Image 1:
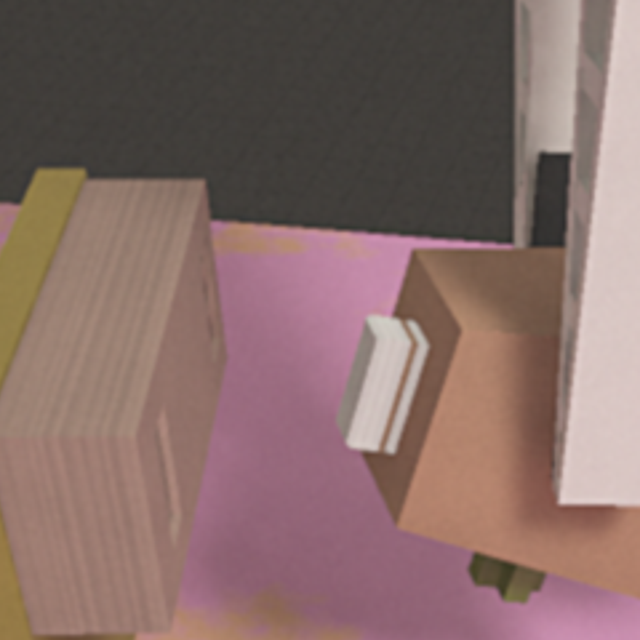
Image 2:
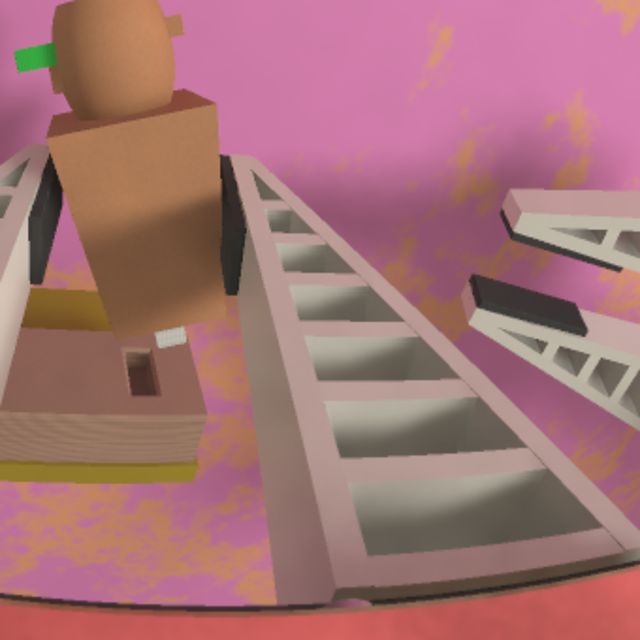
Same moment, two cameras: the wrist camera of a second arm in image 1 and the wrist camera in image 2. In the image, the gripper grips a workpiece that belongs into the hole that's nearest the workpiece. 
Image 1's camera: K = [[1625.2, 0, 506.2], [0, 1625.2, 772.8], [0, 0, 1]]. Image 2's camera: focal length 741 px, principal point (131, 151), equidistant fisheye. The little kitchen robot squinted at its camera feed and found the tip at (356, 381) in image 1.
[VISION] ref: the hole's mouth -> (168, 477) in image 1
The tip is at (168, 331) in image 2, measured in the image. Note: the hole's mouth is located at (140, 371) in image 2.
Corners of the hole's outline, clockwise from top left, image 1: (163, 412), (179, 513), (174, 540), (156, 438)
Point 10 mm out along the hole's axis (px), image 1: (244, 476)
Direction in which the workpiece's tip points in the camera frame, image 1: [-0.90, -0.03, -0.44]
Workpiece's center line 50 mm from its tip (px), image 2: (122, 101)
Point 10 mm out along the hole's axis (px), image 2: (146, 341)
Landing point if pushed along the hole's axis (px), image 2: (150, 412)
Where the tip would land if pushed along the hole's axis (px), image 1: (152, 383)
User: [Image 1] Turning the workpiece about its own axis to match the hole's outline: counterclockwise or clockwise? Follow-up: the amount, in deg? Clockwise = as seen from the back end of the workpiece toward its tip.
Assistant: Counterclockwise, 2°
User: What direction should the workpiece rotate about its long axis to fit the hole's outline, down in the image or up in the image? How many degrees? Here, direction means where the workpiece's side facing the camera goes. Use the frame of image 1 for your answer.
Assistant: Down, 2°
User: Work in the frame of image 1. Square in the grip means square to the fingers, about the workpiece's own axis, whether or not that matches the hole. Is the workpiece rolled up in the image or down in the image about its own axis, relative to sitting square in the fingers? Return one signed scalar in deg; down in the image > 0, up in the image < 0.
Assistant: +6
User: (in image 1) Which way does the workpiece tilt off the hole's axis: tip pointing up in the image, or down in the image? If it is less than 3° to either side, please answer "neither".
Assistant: Up
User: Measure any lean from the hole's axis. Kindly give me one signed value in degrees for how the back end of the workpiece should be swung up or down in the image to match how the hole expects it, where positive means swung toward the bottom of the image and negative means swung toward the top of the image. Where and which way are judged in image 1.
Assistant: -8°
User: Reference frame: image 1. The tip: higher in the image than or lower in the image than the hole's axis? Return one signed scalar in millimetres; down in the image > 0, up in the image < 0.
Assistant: -11.8
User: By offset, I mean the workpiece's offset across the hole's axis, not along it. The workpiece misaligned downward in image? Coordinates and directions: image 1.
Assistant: No
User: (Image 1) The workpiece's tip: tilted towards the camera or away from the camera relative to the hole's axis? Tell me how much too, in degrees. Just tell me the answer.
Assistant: Towards, 25°
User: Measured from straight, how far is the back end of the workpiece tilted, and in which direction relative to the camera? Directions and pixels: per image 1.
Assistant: 25°, away from the camera
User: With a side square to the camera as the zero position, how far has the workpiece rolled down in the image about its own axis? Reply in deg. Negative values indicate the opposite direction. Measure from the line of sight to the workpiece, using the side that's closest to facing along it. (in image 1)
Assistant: +27
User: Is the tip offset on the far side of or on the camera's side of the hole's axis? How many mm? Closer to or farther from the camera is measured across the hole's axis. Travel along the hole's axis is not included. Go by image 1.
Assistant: Camera's side, 7.7 mm
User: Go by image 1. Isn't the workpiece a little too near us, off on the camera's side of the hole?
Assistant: Yes
